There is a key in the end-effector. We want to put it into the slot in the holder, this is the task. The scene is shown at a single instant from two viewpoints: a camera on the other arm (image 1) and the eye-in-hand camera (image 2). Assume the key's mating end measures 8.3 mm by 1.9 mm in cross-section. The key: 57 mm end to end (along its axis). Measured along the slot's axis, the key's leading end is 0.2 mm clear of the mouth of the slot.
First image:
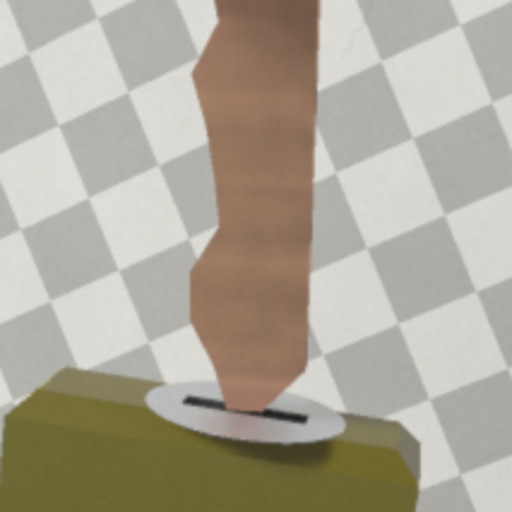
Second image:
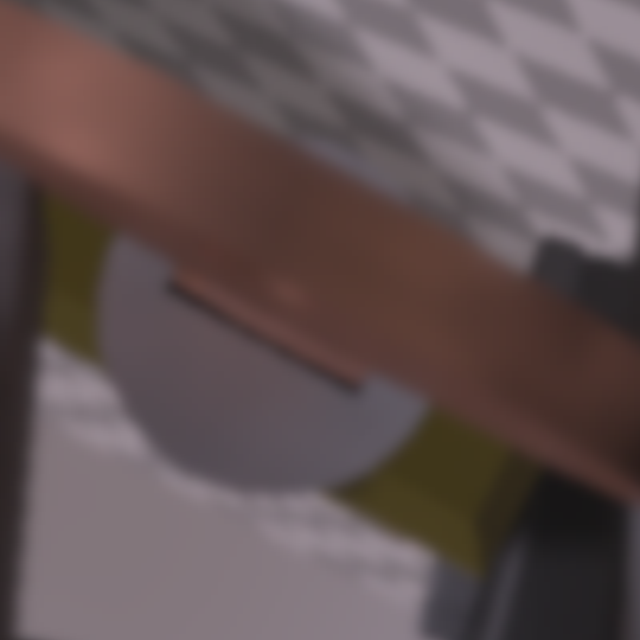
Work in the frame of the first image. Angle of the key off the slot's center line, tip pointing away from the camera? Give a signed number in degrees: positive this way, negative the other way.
0

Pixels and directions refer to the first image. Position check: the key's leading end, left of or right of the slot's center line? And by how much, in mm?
0.0 mm

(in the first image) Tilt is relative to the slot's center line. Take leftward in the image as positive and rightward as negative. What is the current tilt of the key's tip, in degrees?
-6°

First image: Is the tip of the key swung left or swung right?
It's swung right.

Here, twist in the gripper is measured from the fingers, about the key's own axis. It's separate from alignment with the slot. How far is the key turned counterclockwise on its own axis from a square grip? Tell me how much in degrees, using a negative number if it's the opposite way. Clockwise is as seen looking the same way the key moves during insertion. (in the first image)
-27

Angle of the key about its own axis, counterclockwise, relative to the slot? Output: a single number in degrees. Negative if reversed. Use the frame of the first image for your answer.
0

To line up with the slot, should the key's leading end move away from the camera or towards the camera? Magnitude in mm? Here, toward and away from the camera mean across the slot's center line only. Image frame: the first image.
0.0 mm

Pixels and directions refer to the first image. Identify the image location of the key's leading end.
(246, 407)

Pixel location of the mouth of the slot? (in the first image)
(245, 410)

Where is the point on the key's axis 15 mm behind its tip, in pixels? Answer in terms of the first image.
(251, 192)

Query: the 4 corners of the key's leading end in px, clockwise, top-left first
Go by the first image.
(230, 402), (265, 404), (261, 411), (226, 409)

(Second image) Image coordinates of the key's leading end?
(276, 314)

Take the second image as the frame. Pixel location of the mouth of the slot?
(275, 314)

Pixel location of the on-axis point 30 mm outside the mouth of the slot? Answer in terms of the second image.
(374, 317)

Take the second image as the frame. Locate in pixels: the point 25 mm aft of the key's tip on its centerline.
(279, 280)

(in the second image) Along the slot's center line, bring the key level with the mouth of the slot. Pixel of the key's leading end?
(275, 314)

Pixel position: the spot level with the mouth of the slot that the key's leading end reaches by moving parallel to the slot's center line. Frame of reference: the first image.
(245, 410)
